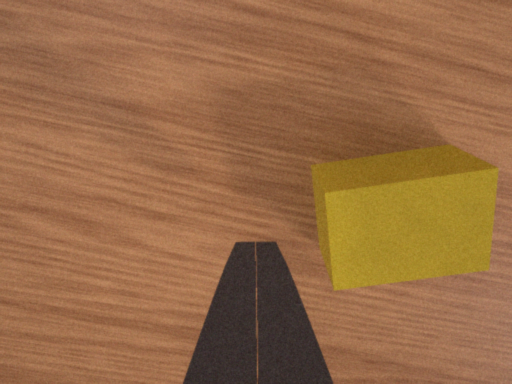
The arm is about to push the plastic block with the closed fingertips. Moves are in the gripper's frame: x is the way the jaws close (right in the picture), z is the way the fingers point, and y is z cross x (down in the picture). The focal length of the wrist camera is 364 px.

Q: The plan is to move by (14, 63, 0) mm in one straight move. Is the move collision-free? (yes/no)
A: yes

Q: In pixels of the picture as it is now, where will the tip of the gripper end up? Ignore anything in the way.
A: (292, 380)

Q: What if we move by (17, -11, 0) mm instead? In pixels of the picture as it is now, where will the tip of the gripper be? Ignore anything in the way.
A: (305, 220)

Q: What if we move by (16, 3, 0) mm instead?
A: (301, 254)
